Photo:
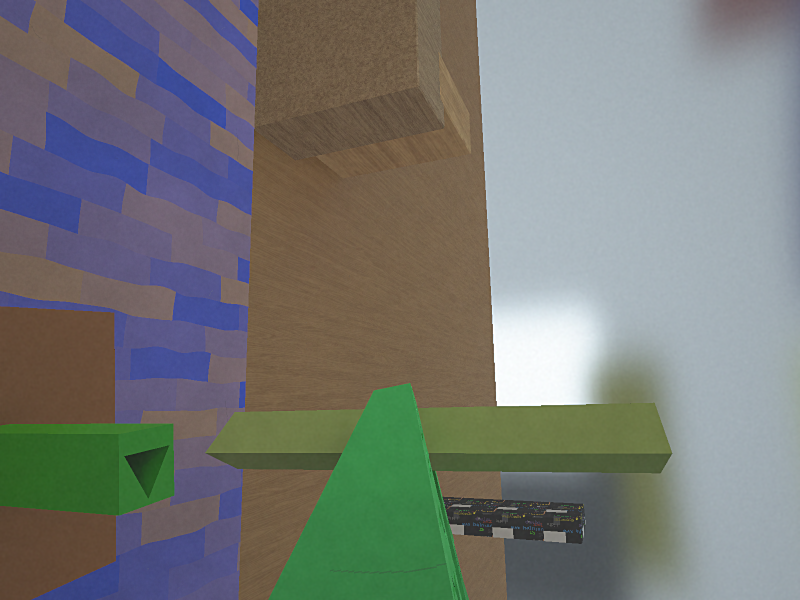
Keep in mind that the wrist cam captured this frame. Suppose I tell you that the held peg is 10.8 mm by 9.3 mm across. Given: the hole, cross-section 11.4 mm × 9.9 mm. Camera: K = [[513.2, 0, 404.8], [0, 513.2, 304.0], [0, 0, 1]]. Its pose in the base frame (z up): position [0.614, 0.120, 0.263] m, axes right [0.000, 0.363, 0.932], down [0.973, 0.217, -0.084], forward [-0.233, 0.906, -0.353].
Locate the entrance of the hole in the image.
(148, 466)

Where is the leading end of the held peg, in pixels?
(226, 444)

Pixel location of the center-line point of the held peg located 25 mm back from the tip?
(353, 443)

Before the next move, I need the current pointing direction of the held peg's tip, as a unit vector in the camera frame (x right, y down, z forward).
[-0.96, 0.07, 0.26]

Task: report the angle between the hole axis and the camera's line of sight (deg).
43°

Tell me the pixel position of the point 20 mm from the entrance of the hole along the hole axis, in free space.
(225, 469)

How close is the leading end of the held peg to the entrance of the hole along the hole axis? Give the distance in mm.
24.3 mm

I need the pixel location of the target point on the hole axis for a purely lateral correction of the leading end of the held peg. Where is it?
(243, 470)

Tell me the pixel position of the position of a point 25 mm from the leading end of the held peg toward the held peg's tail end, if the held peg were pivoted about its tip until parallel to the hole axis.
(347, 446)

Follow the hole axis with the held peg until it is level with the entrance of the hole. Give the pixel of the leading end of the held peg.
(128, 442)

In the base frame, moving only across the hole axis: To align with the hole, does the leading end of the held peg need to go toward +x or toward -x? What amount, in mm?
+x, 4.9 mm

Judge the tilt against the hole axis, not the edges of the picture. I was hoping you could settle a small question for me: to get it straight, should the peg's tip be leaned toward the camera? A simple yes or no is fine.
No

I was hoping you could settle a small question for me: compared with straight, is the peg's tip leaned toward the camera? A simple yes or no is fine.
Yes

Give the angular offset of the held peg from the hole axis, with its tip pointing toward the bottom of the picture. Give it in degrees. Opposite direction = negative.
1

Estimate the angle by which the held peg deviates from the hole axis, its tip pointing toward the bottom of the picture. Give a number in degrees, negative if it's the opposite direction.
1

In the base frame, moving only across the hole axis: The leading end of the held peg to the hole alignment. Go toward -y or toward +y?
+y

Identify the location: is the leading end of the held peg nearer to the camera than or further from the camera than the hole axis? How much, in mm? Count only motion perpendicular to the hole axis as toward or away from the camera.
nearer, 5.8 mm

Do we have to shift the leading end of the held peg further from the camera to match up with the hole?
yes

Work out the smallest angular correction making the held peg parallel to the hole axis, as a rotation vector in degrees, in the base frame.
[6, 1, 0]

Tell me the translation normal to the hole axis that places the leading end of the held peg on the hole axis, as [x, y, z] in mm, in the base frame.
[4.9, 5.5, 0.0]

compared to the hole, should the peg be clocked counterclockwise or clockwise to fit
clockwise
